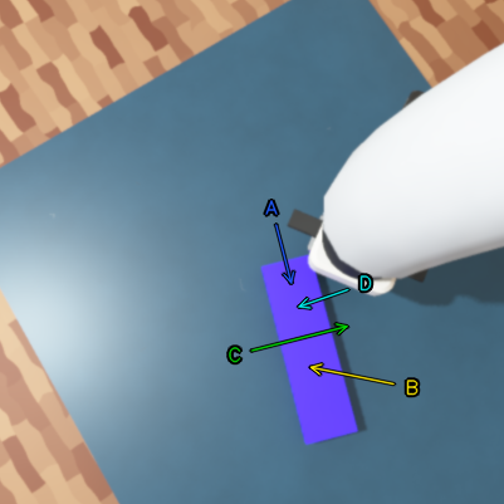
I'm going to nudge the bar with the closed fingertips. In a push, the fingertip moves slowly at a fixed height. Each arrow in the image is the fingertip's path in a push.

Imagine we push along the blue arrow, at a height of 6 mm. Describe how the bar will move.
It slides along with almost no turn.
